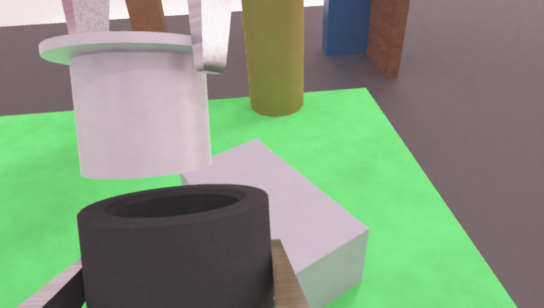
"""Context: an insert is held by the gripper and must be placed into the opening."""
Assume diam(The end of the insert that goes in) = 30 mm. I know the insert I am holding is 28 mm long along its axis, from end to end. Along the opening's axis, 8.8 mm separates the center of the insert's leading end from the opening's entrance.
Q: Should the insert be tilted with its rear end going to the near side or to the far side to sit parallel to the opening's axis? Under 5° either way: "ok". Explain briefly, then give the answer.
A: If it were straight, the insert would be seen about 84° from end-on
It's seen about 83° from end-on
Its rear end leans 84 - 83 = 1° to the near side, so its leading end points to the far side
Answer: ok
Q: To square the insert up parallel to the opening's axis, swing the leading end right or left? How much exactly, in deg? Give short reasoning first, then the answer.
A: Leading end at (149, 167)
20 mm back along its center line: (142, 84)
If it were straight, that would be at (142, 85)
The difference has a component of 0.5 px right
At about 4.43 px/mm, that's 0.5 / 4.43 = 0.1 mm
Its rear end leans asin(0.1 / 20) = 0° that way
Answer: 0°
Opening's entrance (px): (178, 199)
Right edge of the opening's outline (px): (238, 192)
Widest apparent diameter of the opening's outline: 128 px
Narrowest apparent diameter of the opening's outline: 24 px
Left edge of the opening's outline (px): (112, 207)
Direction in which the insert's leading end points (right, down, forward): [0.04, 0.99, 0.11]
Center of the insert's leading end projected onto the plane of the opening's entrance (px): (152, 203)
